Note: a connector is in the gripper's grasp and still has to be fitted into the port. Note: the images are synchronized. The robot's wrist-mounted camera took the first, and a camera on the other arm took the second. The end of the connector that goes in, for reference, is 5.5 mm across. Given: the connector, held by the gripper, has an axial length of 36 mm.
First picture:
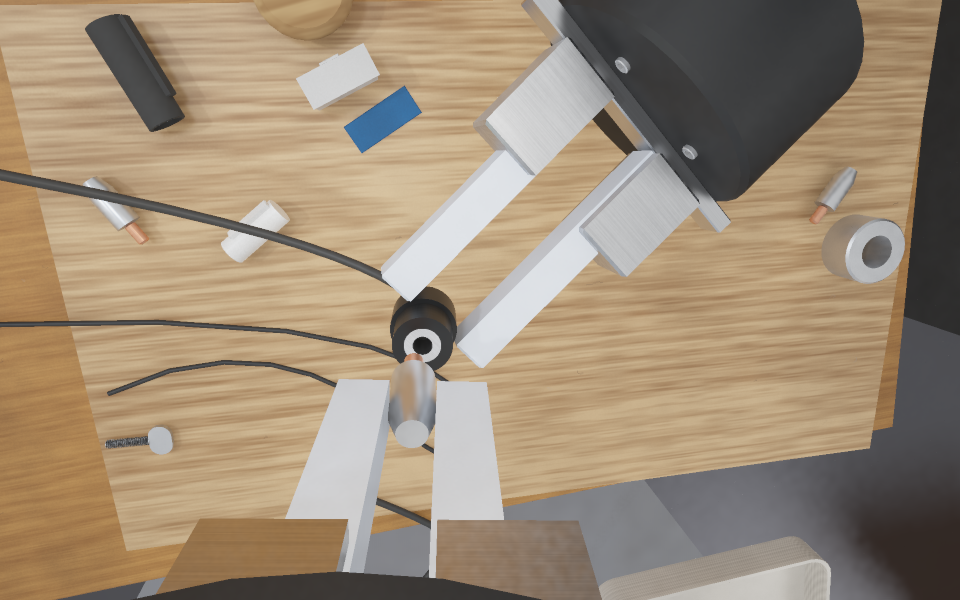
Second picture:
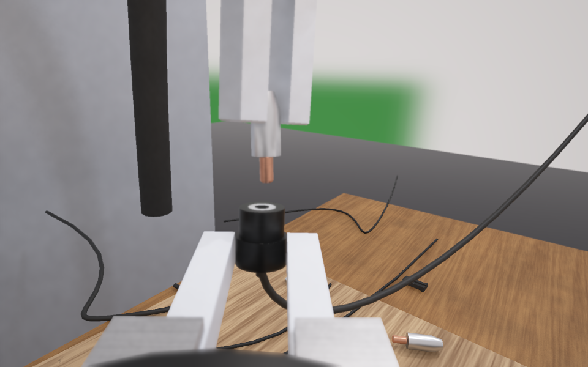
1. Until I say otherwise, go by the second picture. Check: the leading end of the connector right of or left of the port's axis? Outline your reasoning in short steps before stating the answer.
Tip at (266, 182), port at (262, 206)
Gap along the axis ≈ 10.1 mm
Pushed straight in, it lands at (266, 206)
Its miss has a component of 4.2 px right
Scale that way ≈ 2.43 px/mm
Offset = 4.2 / 2.43 = 1.7 mm
Answer: Right
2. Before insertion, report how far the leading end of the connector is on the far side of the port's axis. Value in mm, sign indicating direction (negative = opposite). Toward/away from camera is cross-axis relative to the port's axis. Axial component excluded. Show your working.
The second picture: tip at (266, 182), port at (262, 206)
The first picture: tip at (413, 360), port at (422, 345)
Let g be the gap along the axis, d the offset away from the second picture's camera, and s the offset to the right in the second picture
s ≈ 1.7 mm
In the second picture it looks 10.1 mm out along the axis: 0.97 g + 0.24 d = 10.1
In the first picture it looks -2.2 mm across the axis (right is positive): -0.64 d - 0.77 s = -2.2
Solving: g = 10.1 mm, d = 1.4 mm
Answer: 1.4
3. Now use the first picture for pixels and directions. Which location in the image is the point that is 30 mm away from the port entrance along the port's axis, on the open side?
(419, 395)
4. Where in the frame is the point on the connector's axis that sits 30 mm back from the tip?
(412, 419)
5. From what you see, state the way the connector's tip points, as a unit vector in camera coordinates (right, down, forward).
[-0.09, -0.38, 0.92]
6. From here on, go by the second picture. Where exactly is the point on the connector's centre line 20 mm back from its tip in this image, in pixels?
(265, 132)
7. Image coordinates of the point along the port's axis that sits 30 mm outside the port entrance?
(263, 133)
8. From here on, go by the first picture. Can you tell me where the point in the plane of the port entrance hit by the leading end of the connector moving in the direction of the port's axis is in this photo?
(415, 345)
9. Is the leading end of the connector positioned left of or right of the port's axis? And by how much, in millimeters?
Left, 2.2 mm
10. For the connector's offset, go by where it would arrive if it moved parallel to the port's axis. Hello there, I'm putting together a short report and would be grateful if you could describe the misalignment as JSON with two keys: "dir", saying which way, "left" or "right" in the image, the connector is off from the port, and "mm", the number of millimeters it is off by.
{"dir": "left", "mm": 2.2}
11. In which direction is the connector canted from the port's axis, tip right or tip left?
Left
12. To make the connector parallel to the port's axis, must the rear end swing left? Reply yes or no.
Yes
